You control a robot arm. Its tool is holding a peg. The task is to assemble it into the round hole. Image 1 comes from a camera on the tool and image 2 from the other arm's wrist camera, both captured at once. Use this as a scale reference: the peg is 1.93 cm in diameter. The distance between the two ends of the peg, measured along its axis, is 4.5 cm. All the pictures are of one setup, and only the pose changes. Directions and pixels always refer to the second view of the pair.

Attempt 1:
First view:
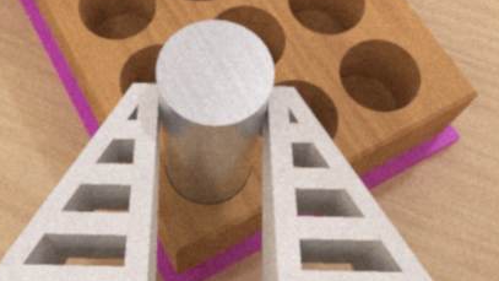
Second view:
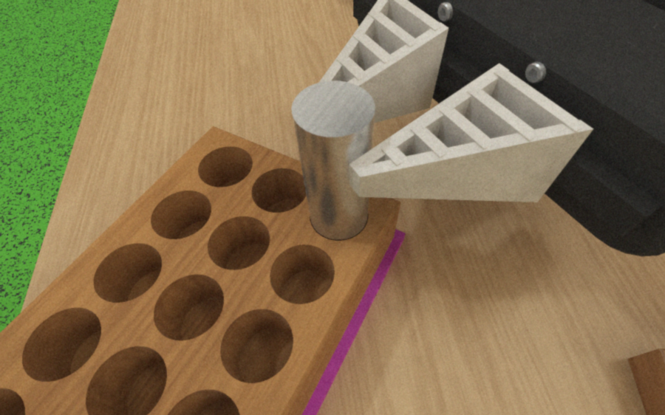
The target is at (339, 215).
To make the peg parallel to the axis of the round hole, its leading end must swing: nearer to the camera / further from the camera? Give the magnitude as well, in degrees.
0°

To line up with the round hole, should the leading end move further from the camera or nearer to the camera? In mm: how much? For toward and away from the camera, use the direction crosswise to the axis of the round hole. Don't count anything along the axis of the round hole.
0.0 mm

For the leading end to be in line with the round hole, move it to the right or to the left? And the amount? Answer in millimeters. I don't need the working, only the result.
0.0 mm

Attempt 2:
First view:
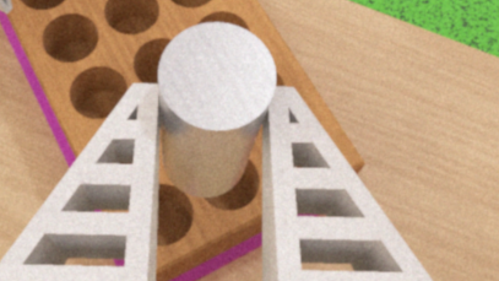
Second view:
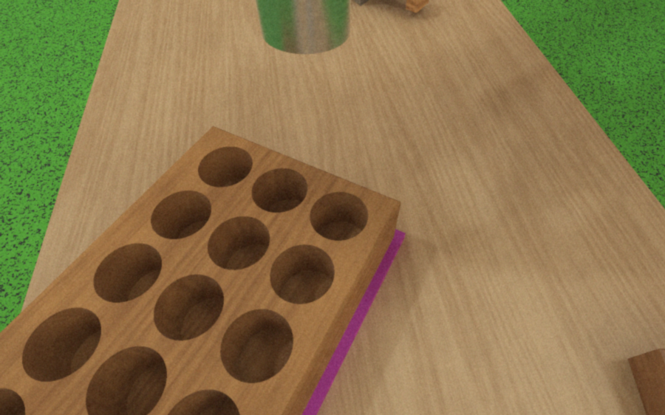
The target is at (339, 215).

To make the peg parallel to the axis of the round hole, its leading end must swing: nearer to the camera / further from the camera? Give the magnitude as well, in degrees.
3° further

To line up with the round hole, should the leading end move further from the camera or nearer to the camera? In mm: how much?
11.1 mm nearer

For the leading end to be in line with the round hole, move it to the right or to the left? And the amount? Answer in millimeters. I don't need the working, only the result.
4.7 mm right

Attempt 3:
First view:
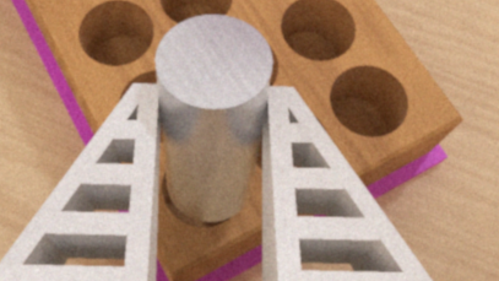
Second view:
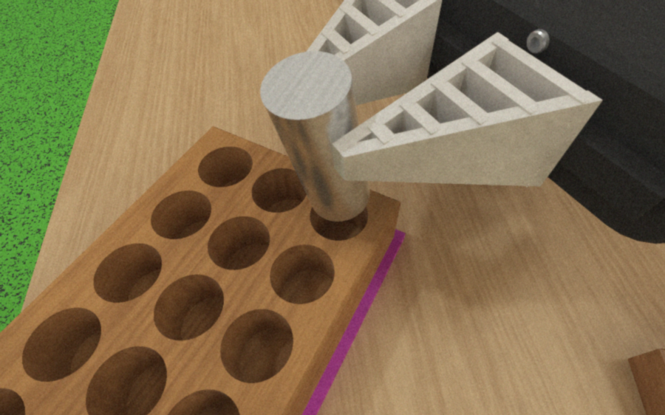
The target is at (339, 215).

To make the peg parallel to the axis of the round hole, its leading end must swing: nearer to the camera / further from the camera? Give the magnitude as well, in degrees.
6° nearer

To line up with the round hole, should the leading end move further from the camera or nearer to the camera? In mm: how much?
1.9 mm nearer

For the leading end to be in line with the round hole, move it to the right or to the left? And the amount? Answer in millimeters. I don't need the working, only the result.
0.6 mm left

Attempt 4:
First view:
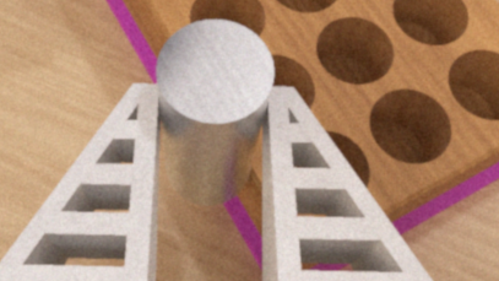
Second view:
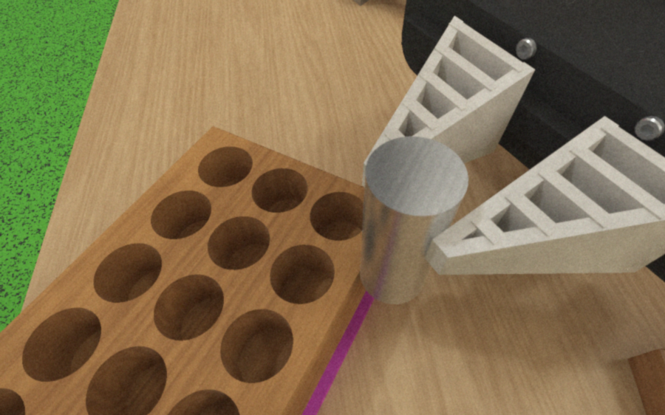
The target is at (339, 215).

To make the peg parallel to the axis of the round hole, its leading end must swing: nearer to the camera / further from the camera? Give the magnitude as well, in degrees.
0°

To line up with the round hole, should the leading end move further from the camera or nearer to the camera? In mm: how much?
21.7 mm further

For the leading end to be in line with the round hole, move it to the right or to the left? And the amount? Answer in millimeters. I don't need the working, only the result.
18.0 mm left

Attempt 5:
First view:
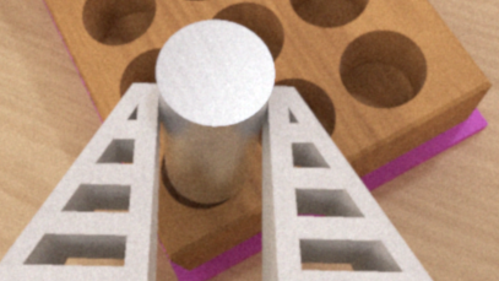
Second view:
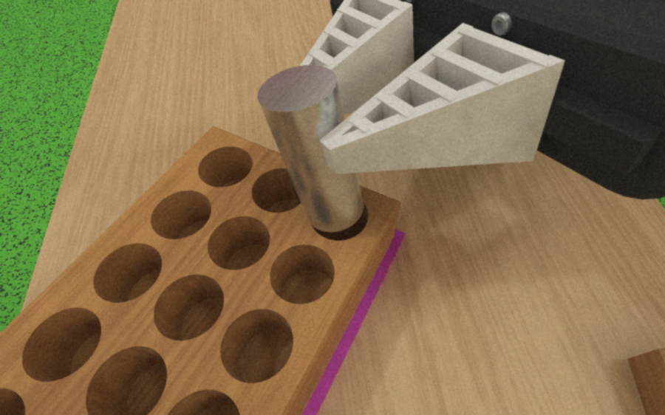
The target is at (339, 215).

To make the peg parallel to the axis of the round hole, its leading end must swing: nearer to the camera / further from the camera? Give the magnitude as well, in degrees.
6° further

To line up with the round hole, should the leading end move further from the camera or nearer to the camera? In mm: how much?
1.2 mm nearer

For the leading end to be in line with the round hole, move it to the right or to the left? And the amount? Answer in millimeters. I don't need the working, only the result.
1.3 mm right
